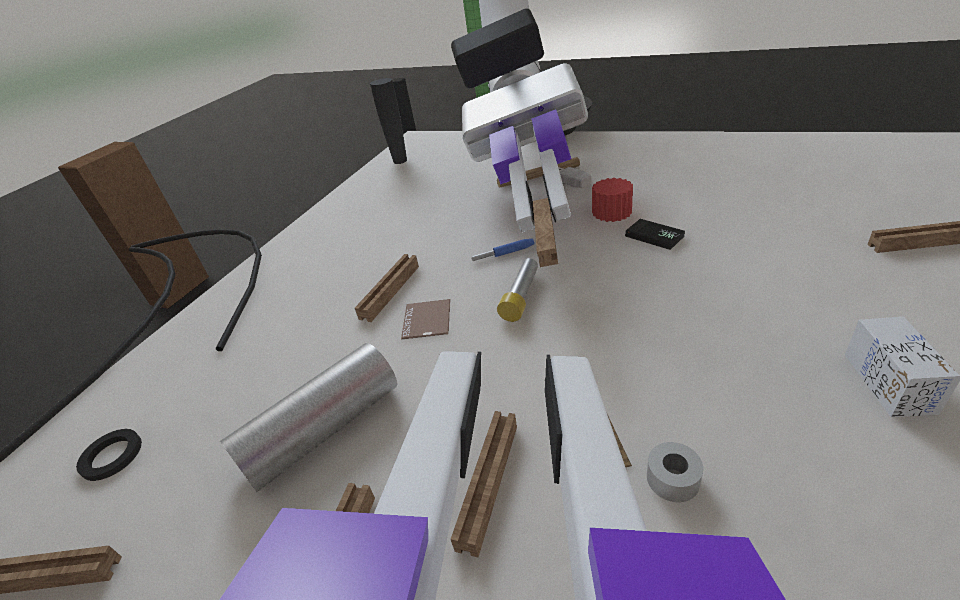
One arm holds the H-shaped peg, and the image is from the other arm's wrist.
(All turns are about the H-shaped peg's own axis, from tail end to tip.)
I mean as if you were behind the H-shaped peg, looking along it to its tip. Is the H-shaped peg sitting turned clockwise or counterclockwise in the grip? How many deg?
8 degrees counterclockwise
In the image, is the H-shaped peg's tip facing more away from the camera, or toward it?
toward
